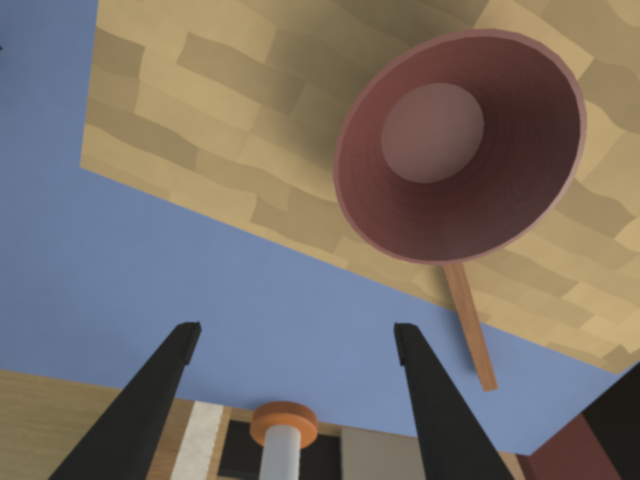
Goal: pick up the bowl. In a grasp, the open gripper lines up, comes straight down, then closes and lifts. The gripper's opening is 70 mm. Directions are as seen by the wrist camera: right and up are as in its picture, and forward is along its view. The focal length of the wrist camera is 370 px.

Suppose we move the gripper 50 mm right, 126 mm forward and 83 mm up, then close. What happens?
It swings in the fingers, since they grip too far from its center of mass.
